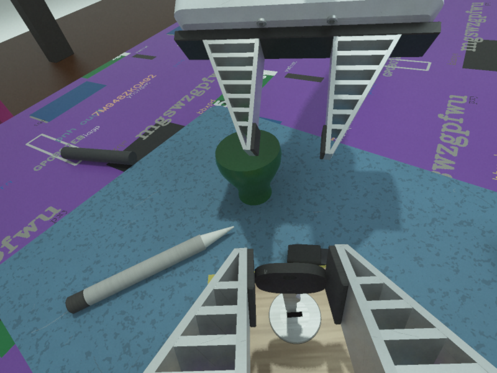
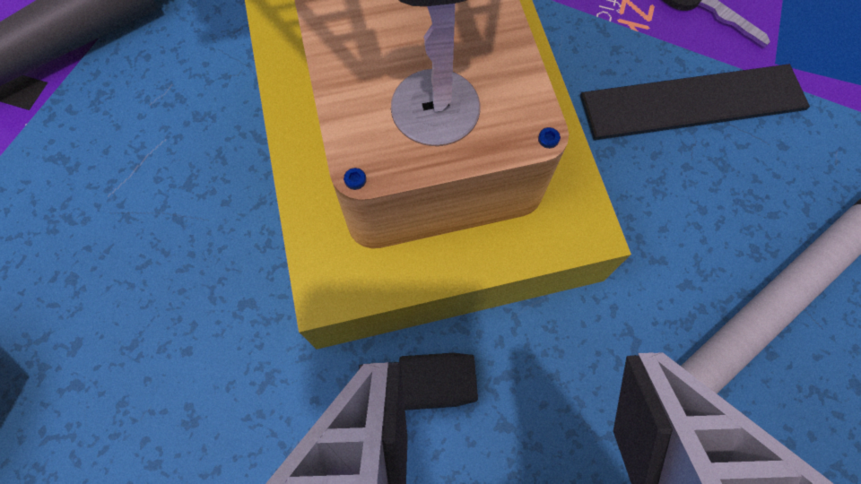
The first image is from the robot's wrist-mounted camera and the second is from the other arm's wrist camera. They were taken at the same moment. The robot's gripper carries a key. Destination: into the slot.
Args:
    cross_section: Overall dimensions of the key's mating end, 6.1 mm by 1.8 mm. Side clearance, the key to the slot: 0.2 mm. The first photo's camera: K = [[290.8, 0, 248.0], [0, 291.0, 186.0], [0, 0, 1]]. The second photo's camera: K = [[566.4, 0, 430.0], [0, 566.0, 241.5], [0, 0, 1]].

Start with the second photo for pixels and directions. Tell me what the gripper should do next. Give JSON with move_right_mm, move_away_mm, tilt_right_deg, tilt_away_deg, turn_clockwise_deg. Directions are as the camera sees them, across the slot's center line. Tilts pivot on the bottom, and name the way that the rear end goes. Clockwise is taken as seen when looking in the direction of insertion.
{"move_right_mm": -0.6, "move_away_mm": 1.6, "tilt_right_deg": 1, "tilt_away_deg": -8, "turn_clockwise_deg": -5}
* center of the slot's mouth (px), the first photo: (294, 314)
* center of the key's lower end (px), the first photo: (293, 309)
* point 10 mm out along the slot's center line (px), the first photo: (294, 305)
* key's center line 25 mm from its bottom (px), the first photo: (291, 293)
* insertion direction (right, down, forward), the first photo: [0.14, 0.68, 0.72]
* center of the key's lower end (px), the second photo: (438, 108)
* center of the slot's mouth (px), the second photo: (435, 104)
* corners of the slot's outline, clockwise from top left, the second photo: (421, 103), (447, 98), (449, 105), (423, 110)
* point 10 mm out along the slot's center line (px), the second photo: (436, 78)
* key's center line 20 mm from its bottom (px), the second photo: (438, 42)
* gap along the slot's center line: 0.8 mm
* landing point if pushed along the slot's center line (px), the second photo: (437, 110)
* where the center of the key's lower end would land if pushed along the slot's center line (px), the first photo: (293, 310)
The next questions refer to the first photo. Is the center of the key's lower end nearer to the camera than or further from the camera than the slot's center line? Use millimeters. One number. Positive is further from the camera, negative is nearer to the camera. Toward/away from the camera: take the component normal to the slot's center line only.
1.7
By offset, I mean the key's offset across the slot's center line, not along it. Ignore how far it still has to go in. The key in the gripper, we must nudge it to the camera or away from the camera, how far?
To the camera, 1.7 mm.
